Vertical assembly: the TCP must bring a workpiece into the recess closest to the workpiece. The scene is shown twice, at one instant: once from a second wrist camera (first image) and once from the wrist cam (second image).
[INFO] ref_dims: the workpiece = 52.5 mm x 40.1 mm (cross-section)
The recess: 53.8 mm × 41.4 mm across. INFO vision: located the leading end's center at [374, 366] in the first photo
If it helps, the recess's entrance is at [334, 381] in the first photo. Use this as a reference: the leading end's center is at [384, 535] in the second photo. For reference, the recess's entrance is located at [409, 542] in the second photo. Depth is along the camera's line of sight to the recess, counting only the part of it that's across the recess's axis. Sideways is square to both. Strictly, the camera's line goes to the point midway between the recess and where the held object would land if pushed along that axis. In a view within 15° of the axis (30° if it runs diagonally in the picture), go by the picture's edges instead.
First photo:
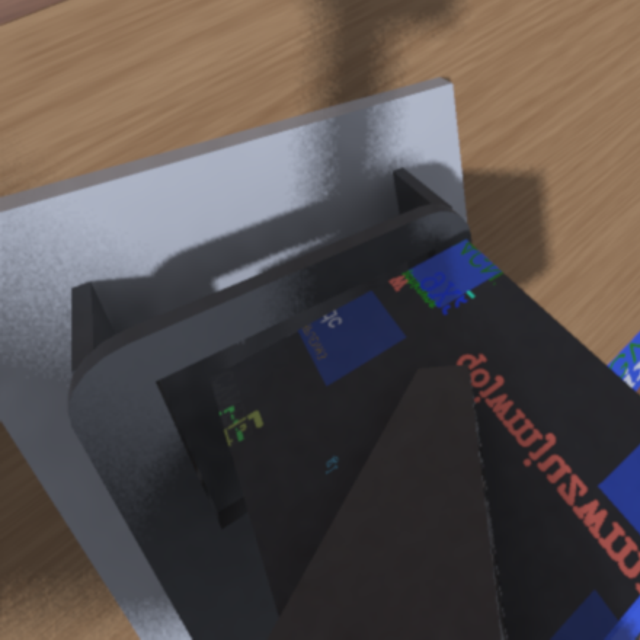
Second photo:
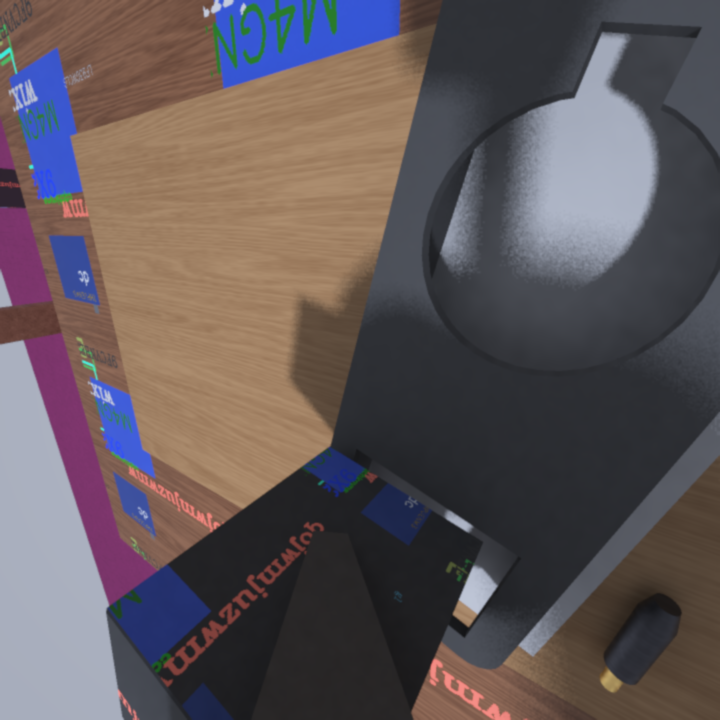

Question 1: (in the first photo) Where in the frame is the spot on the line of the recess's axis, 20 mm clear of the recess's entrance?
[373, 452]

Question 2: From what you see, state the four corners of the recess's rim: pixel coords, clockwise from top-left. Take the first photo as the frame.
[155, 381], [435, 248], [453, 380], [221, 529]

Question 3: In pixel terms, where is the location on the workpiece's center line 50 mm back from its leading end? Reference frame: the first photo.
[515, 588]

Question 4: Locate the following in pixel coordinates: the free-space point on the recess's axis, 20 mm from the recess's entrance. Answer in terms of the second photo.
[377, 591]

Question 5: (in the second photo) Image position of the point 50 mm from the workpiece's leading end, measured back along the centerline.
[267, 685]

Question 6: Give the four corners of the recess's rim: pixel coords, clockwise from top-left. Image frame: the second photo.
[356, 448], [521, 558], [464, 638], [332, 531]

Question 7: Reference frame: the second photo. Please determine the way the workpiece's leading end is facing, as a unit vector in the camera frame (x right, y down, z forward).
[0.54, -0.25, 0.80]

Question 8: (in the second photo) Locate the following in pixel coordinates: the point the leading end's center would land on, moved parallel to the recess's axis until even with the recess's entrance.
[388, 529]

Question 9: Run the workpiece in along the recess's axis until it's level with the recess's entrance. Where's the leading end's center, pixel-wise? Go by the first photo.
[368, 358]

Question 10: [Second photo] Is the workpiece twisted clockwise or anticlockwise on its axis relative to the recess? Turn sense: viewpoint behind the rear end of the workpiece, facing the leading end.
anticlockwise

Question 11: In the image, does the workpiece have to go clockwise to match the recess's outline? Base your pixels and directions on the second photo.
Yes.

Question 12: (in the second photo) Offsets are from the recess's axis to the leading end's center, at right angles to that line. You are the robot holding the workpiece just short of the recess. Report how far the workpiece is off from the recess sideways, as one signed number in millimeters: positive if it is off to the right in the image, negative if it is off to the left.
-8 mm

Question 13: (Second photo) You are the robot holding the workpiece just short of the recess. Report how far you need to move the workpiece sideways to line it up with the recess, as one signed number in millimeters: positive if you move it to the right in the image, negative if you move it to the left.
+8 mm

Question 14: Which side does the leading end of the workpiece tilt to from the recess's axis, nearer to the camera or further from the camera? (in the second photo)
further

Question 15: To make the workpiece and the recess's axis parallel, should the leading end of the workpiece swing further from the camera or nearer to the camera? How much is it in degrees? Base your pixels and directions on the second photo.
nearer, 2°
